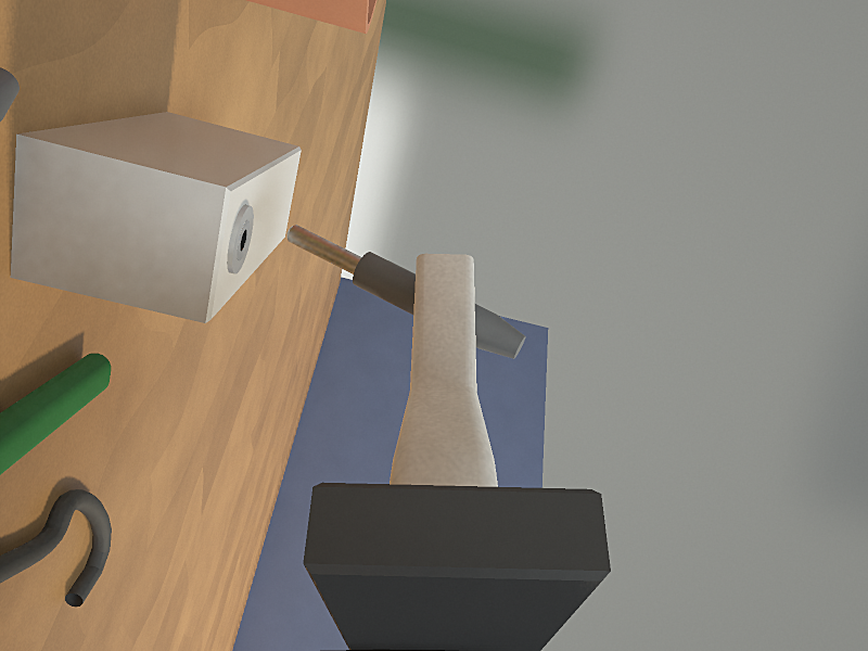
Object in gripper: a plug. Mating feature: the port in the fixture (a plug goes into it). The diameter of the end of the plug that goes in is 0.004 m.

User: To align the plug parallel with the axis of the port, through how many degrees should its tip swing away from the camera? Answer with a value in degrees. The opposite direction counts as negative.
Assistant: -20
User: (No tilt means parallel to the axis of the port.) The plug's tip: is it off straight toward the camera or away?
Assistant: Away, by 20°.
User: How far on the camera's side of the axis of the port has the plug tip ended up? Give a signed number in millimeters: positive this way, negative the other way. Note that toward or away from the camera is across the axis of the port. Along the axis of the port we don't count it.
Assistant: 3
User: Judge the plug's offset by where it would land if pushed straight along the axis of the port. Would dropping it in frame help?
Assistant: Yes
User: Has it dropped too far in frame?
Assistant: No
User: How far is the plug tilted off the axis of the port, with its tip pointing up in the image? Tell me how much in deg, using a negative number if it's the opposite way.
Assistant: 12
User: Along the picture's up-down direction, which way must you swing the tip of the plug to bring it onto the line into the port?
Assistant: Downward
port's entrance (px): (243, 240)
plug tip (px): (290, 232)
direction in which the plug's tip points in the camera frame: [-0.87, -0.44, 0.23]
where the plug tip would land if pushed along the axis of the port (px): (244, 220)
